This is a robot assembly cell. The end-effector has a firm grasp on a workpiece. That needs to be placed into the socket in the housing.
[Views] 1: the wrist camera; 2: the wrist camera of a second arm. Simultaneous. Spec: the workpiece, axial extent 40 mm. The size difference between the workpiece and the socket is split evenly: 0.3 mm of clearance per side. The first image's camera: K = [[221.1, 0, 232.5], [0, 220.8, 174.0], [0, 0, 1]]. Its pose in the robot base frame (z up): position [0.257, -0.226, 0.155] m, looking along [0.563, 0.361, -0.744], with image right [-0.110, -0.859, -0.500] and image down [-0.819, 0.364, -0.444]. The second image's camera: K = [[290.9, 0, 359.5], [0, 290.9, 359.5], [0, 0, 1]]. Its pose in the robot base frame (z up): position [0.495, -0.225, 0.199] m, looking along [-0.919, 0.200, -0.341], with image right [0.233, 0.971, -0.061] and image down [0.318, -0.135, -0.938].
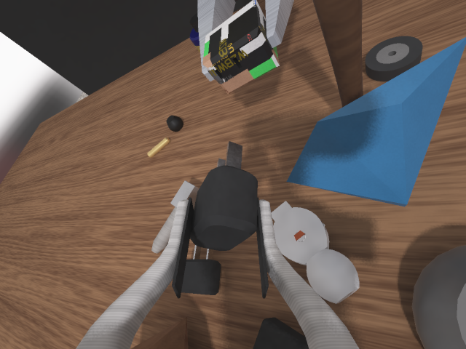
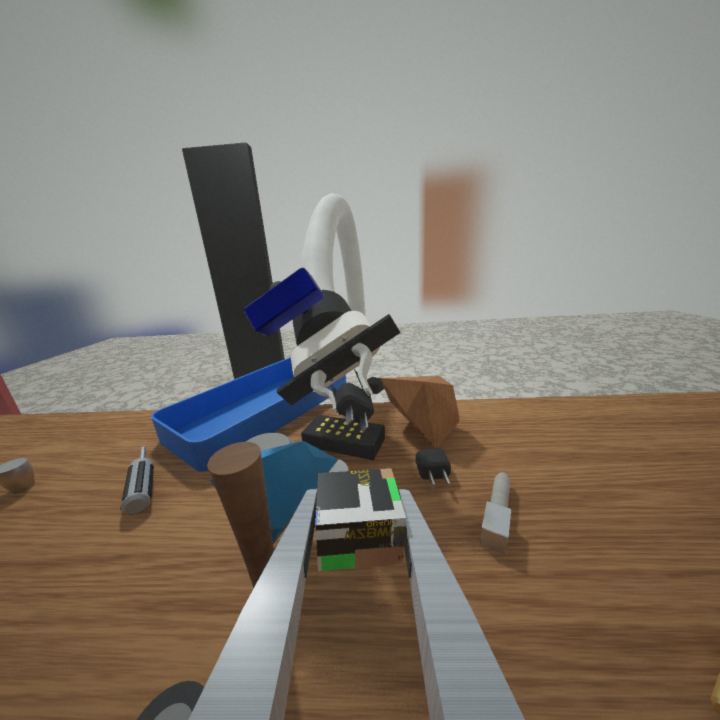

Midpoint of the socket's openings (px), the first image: (228, 68)
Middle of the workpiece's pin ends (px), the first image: (229, 152)
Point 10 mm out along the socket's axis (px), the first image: (228, 80)
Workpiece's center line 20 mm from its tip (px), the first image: (225, 190)
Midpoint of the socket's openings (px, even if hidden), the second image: (367, 481)
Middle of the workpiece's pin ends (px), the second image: (357, 425)
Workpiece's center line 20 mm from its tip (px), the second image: (355, 409)
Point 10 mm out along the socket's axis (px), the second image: (365, 468)
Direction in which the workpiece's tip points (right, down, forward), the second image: [0.09, 0.44, -0.89]
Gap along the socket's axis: 57 mm
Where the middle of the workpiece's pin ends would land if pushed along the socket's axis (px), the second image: (367, 485)
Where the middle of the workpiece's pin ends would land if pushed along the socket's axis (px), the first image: (230, 71)

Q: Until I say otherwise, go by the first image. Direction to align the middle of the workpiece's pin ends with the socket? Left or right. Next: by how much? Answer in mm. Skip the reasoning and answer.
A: 1 mm left

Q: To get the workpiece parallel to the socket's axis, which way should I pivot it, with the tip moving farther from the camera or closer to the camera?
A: Closer

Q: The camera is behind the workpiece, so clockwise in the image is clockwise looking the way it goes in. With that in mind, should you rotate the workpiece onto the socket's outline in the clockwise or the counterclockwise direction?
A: Rotate it in the clockwise direction.

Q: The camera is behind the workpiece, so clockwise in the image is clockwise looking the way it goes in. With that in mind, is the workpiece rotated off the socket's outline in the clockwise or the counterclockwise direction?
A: It's rotated off in the counterclockwise direction.

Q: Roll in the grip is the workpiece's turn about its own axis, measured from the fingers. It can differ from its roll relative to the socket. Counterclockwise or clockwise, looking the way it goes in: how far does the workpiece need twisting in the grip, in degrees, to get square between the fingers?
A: counterclockwise, 23 degrees

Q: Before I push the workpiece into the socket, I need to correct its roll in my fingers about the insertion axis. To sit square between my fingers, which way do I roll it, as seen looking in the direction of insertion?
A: Counterclockwise

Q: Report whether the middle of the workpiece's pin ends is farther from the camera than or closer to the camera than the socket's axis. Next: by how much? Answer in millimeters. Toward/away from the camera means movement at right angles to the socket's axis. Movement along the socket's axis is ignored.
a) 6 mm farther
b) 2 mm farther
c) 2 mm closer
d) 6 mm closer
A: b

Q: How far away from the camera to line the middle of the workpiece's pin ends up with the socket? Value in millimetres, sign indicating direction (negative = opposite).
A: -2

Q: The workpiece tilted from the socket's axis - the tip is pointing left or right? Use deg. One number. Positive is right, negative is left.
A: 5
